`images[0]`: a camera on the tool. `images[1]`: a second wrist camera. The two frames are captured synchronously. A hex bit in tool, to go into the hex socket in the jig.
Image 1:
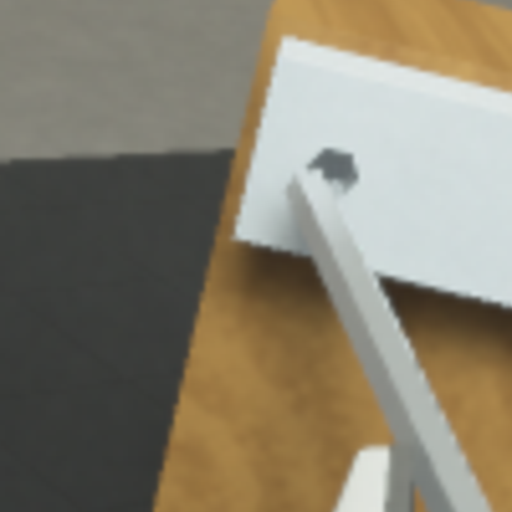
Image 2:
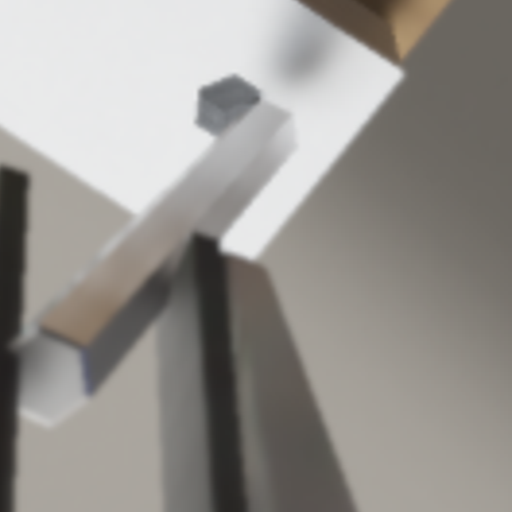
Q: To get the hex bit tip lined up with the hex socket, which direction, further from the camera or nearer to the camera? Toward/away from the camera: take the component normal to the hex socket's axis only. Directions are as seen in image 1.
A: nearer

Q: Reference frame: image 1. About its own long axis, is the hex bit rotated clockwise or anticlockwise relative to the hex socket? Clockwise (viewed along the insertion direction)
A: anticlockwise

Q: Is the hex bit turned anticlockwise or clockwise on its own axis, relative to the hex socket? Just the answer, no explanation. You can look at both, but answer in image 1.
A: anticlockwise

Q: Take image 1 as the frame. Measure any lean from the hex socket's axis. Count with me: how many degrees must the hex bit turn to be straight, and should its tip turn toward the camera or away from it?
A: 6 degrees, away from the camera.

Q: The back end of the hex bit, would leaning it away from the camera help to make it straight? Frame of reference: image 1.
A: No

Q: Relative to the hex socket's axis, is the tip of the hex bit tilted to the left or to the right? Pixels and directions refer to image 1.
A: left
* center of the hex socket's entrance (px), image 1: (332, 172)
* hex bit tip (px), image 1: (307, 188)
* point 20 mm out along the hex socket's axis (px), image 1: (318, 236)
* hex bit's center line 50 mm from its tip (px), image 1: (444, 478)
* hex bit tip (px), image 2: (266, 132)
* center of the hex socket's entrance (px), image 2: (230, 109)
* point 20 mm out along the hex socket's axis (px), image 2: (241, 243)
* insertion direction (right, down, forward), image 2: [0.01, -0.28, 0.96]
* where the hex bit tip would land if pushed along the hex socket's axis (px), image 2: (264, 112)
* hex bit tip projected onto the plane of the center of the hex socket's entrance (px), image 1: (309, 178)
